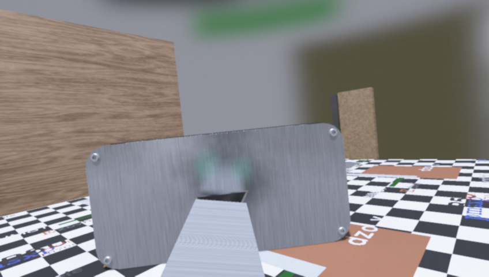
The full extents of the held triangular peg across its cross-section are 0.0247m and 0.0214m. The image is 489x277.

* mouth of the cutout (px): (223, 208)
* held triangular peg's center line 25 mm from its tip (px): (218, 235)
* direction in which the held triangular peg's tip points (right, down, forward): [-0.06, -0.03, 1.00]
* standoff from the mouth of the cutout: 9.2 mm
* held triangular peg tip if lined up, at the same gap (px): (222, 214)
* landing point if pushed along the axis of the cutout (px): (220, 209)
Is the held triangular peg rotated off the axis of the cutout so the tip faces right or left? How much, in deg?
0 deg
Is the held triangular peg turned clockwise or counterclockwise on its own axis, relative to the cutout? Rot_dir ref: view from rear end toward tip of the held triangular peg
clockwise
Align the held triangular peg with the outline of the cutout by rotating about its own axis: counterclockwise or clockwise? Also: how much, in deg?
counterclockwise, 11 deg
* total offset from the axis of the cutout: 1.5 mm
